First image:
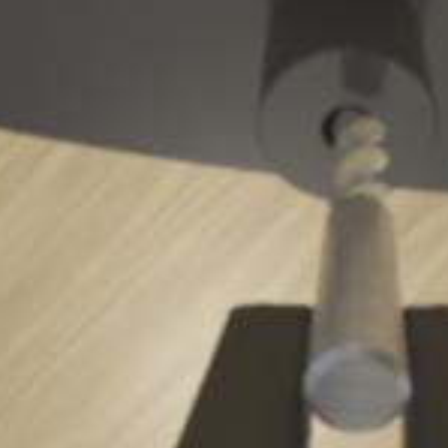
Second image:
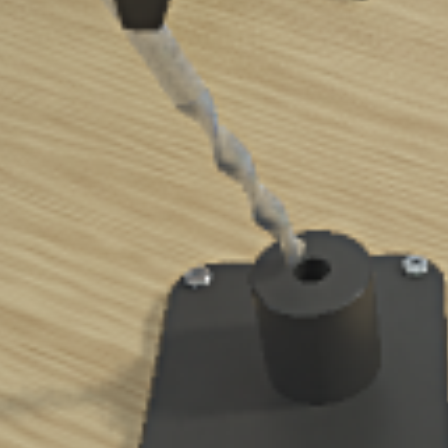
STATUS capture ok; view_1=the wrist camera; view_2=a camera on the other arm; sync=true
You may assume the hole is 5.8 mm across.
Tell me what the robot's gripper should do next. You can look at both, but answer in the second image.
Swing the held cutter's rear end 18° to the right and 2° further from the camera, pivoting on its leading end. Move the held cutter 0.21 cm to the right and 0.12 cm nearer to the camera. Then guide it straight in.
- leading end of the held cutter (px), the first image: (359, 125)
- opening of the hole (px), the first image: (347, 129)
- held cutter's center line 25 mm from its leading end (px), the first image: (359, 185)
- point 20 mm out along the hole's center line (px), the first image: (352, 233)
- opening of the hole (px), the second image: (311, 269)
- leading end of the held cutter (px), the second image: (295, 253)
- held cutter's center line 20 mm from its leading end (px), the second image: (240, 171)
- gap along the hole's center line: 0.29 cm
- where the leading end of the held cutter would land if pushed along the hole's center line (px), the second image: (297, 266)
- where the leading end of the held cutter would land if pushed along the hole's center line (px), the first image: (359, 112)
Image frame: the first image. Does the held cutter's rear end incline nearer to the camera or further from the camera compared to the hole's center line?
nearer
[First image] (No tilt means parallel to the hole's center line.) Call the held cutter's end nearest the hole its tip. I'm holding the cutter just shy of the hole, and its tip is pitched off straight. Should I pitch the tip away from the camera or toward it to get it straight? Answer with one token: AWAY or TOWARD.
TOWARD
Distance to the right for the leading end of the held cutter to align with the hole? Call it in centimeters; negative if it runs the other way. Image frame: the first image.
-0.13
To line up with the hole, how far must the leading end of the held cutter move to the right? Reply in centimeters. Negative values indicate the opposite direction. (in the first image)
-0.13
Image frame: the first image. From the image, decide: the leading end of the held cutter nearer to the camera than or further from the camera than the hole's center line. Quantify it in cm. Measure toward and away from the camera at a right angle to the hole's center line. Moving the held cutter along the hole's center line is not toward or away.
0.21 cm nearer
